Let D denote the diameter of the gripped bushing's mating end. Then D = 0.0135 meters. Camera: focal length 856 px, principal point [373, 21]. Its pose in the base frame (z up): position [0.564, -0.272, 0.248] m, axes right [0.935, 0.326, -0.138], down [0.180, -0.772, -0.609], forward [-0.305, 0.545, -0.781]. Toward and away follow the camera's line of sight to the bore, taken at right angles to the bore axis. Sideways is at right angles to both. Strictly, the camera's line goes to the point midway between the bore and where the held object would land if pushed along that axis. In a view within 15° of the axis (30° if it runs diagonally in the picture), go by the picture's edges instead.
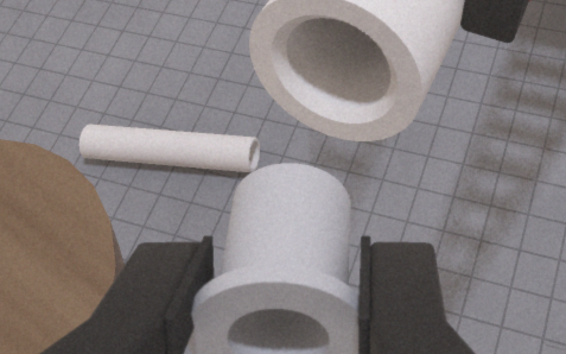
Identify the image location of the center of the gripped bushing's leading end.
[292, 204]

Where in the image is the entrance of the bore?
[333, 71]

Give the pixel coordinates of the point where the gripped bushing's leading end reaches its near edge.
[312, 166]

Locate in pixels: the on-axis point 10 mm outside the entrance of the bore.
[301, 121]

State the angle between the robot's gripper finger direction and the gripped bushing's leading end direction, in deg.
28

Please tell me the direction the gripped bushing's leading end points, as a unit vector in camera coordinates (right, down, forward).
[0.00, -0.59, 0.81]

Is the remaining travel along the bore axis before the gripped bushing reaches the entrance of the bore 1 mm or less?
no

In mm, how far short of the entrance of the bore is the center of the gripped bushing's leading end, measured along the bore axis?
20.5 mm

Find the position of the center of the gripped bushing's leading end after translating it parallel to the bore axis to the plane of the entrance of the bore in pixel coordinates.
[357, 91]

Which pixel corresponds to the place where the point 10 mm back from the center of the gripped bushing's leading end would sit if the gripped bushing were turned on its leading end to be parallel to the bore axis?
[252, 273]

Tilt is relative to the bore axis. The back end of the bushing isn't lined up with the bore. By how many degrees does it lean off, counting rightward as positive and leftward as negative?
+18°

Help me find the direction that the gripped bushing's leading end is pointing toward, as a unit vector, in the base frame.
[-0.35, 0.90, -0.27]

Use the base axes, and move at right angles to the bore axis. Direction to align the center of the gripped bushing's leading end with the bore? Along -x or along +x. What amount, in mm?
3.2 mm -x

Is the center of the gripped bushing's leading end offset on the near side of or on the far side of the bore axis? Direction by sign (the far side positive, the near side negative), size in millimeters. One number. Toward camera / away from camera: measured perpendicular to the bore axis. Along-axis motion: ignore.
1.0

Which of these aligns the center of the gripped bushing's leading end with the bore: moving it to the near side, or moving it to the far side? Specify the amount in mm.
1.0 mm to the near side

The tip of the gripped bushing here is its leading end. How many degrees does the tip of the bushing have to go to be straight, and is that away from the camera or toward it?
10°, toward the camera
